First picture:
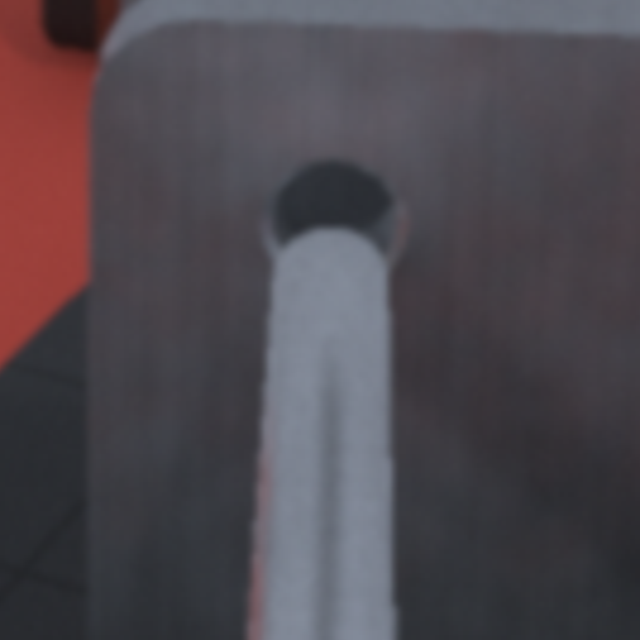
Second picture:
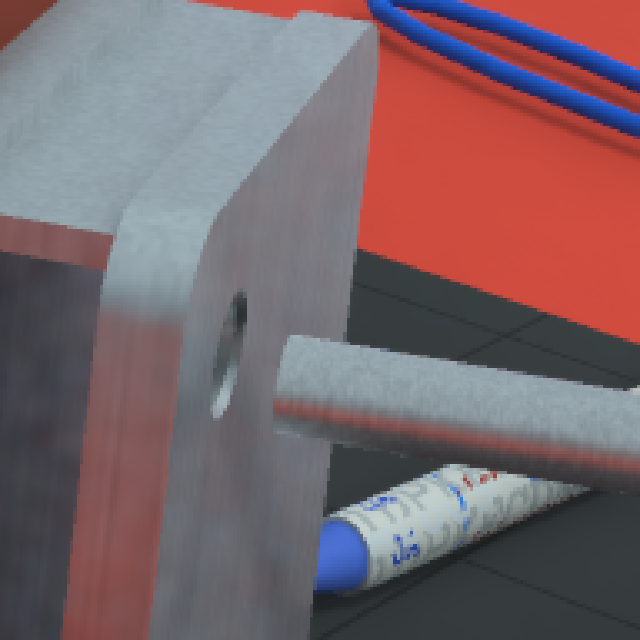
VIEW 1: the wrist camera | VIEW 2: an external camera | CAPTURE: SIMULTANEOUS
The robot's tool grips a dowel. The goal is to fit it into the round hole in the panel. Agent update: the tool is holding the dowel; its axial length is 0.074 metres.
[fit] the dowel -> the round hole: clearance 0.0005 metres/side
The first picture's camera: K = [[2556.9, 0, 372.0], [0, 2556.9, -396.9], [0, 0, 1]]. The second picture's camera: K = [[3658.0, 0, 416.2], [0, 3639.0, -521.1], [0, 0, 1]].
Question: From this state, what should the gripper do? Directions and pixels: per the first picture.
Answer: Shift the dowel 2 mm towards the camera. Then guide it straight in.
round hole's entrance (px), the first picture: (334, 225)
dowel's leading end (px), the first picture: (330, 280)
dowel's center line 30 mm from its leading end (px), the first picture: (323, 537)
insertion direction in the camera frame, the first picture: [0.02, -0.26, 0.97]
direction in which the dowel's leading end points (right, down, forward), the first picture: [0.00, -0.25, 0.97]
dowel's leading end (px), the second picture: (284, 383)
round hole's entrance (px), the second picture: (229, 353)
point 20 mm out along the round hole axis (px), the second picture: (466, 399)
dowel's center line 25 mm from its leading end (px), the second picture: (584, 435)
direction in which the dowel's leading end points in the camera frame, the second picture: [-0.98, -0.13, 0.16]
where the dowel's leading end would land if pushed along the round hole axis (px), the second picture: (226, 372)
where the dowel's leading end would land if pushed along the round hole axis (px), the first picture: (333, 245)
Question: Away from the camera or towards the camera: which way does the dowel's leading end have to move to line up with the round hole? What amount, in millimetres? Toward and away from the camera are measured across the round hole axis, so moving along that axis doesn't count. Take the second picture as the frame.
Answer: towards, 1 mm
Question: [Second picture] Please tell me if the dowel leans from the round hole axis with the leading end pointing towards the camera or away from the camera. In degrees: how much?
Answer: towards, 1 degree
